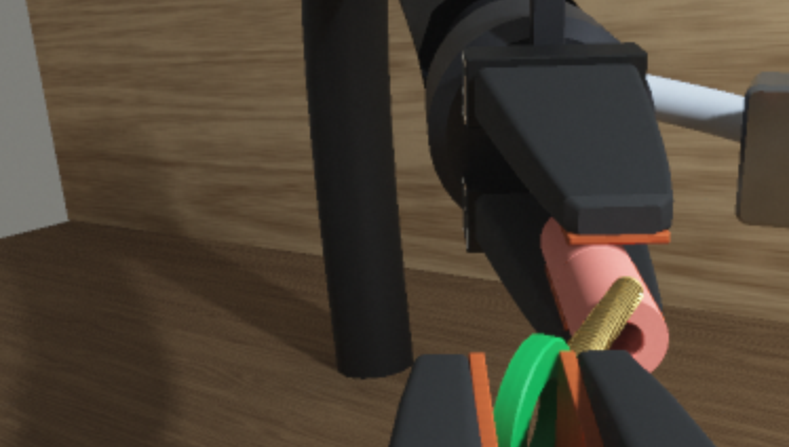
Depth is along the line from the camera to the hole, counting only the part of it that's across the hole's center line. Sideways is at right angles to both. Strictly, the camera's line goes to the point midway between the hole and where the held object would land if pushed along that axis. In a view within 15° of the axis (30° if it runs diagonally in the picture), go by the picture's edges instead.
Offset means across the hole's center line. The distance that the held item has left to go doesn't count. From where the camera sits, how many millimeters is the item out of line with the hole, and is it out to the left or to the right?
4.1 mm, to the right

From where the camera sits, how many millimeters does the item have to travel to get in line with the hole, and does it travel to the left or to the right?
4.1 mm, to the left

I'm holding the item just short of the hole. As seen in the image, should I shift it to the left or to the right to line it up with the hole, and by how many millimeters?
To the left, 4.1 mm

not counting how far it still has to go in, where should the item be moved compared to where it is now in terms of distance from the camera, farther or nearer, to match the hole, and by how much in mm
farther, 8.0 mm

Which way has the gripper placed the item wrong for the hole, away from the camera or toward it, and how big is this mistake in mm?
Toward the camera, 8.0 mm.

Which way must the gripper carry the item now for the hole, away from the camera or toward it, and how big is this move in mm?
Away from the camera, 8.0 mm.

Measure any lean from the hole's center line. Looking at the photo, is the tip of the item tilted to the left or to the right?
To the right.

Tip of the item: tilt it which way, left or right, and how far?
27° to the left
